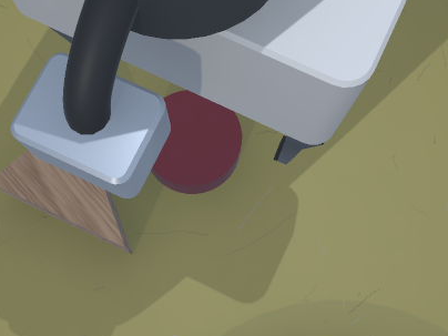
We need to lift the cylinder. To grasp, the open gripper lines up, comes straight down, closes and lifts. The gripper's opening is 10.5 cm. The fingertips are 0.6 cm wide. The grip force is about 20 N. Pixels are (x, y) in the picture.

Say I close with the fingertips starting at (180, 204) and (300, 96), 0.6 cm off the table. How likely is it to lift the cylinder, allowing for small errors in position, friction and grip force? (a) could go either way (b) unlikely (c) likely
b
